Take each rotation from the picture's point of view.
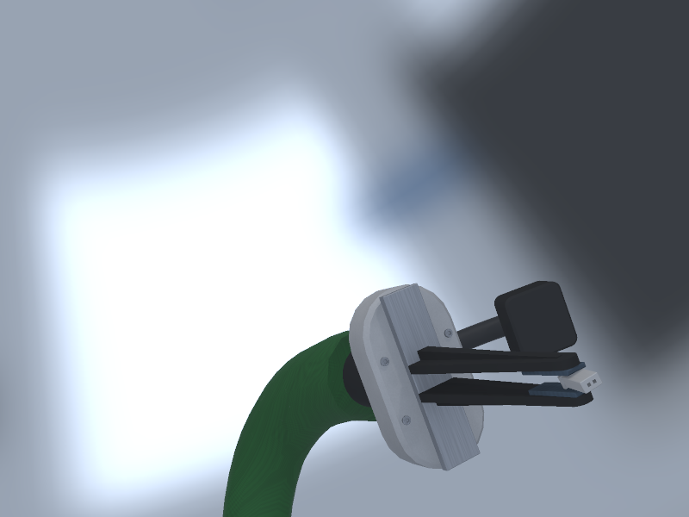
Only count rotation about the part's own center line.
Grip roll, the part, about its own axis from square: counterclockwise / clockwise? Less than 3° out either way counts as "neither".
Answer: Counterclockwise
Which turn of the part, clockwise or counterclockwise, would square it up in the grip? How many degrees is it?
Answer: Clockwise, 9°
